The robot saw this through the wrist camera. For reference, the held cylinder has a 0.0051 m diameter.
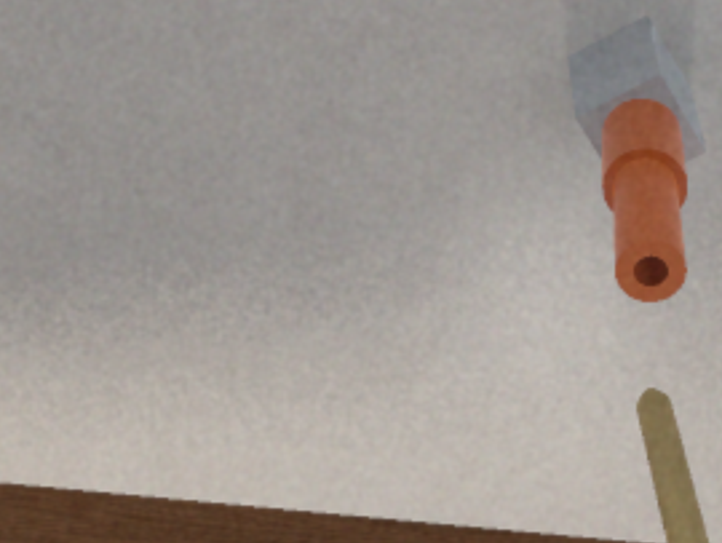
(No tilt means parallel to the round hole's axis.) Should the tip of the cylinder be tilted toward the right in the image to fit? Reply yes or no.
yes
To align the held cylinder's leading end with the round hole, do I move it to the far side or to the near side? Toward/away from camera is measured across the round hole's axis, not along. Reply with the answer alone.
far side
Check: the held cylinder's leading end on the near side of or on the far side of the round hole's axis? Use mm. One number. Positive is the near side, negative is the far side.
3
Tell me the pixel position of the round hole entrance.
(650, 271)
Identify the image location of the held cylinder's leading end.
(650, 394)
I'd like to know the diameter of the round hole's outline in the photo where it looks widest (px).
35 px
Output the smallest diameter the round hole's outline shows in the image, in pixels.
30 px
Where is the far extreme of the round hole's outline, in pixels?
(651, 286)
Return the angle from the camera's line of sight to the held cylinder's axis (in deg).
34°
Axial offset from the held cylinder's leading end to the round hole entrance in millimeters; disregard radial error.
42 mm
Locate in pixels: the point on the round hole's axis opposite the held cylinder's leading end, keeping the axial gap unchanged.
(660, 411)
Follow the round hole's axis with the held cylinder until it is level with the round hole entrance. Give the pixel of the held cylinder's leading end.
(642, 256)
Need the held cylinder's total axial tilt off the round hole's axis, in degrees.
6°
